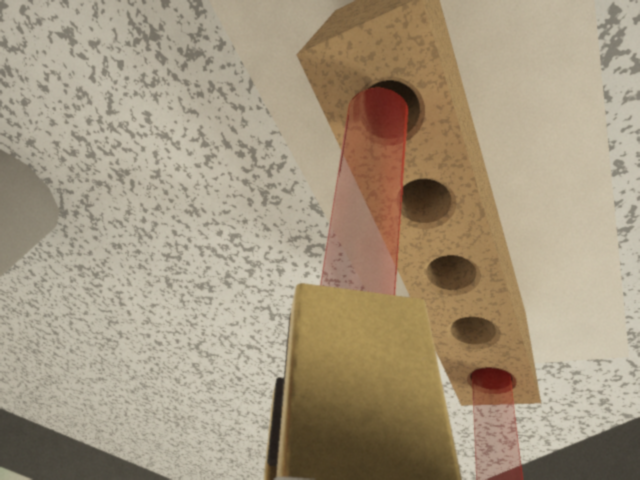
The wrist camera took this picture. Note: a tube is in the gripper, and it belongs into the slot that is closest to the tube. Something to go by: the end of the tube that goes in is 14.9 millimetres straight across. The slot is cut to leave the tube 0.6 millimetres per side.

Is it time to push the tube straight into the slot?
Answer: No. Swing the tube's tail end 7.4 degrees left and 20.3 degrees closer to the camera, pivoting on its tip. Move the tube 3 mm right and 2 mm farther from the camera. Then slide it straight in.
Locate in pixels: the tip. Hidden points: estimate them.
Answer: [377, 108]
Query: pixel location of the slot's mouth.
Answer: [388, 112]
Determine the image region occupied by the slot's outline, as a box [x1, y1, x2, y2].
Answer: [357, 81, 419, 141]
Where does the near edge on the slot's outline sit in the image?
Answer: [397, 82]
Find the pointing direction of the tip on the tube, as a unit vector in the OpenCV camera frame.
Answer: [0.15, -0.87, 0.47]
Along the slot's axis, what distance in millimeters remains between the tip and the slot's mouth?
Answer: 4 mm
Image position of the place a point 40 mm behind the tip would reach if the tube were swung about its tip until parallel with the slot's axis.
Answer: [350, 197]
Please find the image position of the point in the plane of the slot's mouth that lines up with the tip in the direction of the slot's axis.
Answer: [380, 102]
